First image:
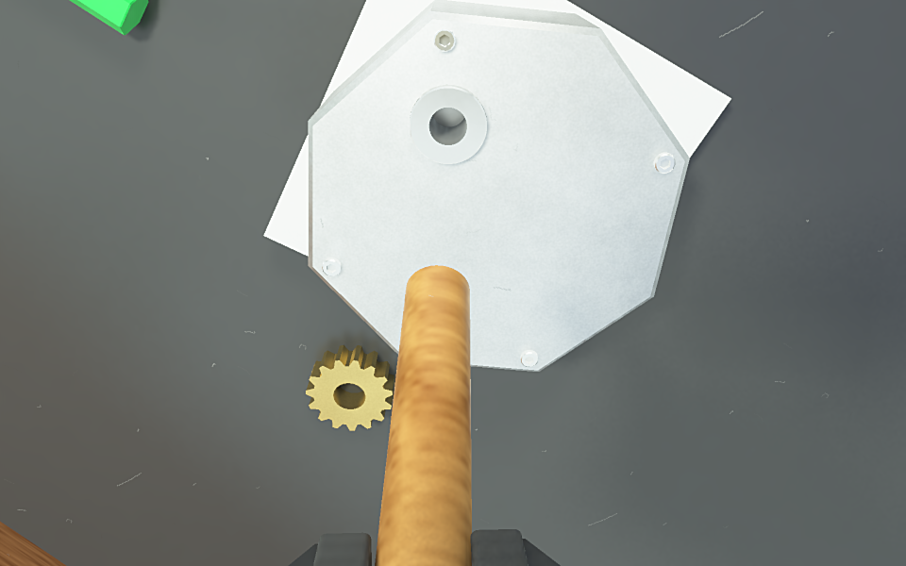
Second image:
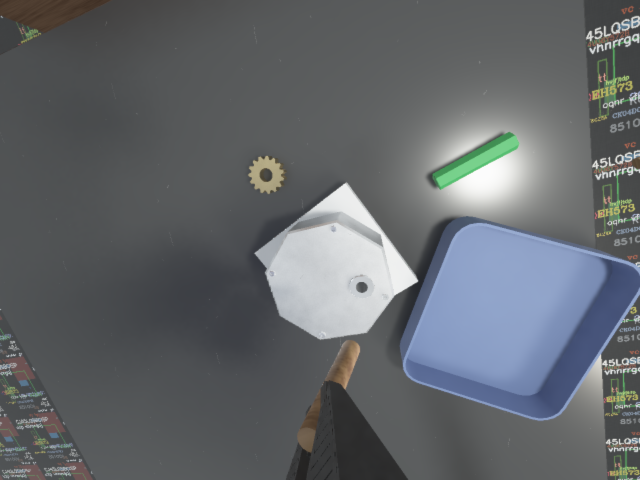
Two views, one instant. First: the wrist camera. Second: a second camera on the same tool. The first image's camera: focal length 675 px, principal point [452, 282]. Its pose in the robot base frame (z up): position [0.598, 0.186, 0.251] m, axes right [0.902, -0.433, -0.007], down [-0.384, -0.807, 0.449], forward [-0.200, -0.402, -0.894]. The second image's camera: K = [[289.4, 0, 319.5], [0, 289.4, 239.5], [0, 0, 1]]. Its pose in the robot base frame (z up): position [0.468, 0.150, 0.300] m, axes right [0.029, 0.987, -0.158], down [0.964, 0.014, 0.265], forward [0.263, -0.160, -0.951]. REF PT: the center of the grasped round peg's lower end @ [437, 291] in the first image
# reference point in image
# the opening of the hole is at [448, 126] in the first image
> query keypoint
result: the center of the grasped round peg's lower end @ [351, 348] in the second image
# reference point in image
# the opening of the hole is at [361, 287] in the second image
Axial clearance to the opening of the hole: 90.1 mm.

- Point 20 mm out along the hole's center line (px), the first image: [446, 145]
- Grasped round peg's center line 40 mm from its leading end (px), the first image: [426, 508]
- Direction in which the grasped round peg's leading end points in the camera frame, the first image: [0.01, -0.62, 0.79]
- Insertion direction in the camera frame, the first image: [0.01, -0.45, 0.89]
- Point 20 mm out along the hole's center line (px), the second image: [361, 297]
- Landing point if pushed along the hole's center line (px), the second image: [356, 284]
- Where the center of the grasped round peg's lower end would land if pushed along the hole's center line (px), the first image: [446, 143]

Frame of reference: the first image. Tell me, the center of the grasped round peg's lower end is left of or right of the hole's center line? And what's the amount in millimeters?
Left, 0.4 mm

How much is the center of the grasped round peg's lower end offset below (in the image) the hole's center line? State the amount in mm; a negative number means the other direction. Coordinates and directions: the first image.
+4.9

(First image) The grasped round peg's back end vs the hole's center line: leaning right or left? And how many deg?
Left, 0.4 degrees

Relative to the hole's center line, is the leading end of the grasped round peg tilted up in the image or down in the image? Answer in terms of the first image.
Up

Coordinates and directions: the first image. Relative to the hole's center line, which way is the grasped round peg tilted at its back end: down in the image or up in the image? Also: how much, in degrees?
Down, 11.4 degrees

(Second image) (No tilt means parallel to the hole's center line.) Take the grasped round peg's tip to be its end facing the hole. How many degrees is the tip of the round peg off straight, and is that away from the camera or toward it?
4.8°, away from the camera

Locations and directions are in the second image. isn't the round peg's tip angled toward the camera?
no
